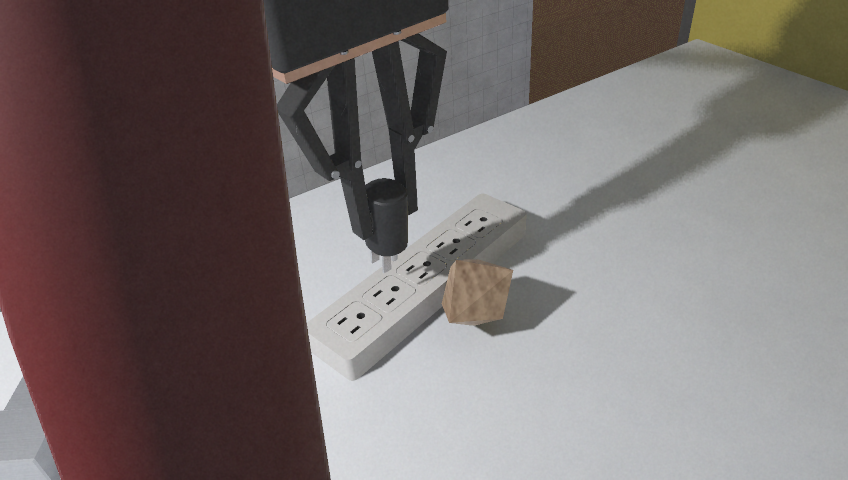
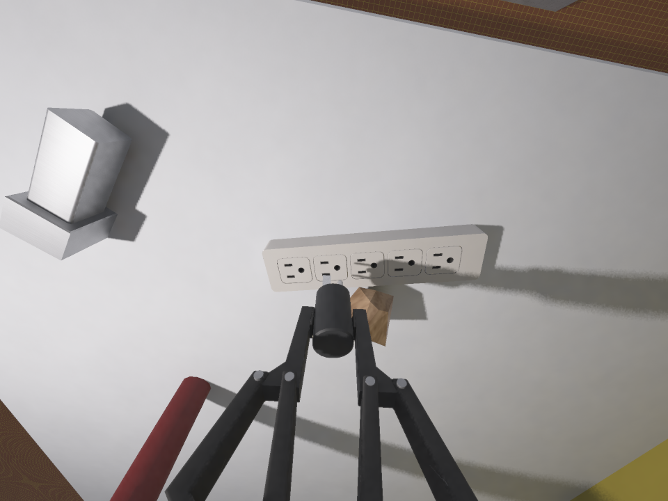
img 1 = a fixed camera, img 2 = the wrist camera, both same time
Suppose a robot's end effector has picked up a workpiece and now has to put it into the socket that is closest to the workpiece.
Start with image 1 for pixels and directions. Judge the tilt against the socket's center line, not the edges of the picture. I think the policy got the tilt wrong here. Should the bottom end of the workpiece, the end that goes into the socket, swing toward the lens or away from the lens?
toward
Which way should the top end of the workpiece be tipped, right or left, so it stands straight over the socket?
It should be tipped left.
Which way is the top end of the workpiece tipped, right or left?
It's tipped right.
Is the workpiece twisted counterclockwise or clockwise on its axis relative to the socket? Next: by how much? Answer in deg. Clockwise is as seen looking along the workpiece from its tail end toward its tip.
8° clockwise
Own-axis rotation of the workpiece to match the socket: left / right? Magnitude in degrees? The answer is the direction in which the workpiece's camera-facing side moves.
8° right
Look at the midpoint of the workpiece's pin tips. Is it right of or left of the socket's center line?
right
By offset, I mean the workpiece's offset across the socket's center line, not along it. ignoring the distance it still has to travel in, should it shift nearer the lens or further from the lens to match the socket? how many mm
nearer the lens, 3 mm
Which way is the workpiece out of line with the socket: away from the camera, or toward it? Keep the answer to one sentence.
It is out of line away from the camera.
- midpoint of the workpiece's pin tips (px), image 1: [387, 263]
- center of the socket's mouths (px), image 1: [389, 293]
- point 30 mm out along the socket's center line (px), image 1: [384, 260]
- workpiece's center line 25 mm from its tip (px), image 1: [386, 234]
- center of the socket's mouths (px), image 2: [330, 268]
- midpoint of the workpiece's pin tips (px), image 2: [332, 282]
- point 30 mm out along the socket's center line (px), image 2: [329, 288]
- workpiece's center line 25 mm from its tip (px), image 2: [333, 303]
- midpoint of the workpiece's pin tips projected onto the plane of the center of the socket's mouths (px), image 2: [334, 266]
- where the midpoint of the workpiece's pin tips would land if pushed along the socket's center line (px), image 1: [390, 289]
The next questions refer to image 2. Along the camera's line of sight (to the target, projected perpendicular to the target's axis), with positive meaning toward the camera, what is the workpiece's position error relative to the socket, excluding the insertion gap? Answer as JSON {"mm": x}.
{"mm": 2}
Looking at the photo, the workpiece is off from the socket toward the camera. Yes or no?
Yes
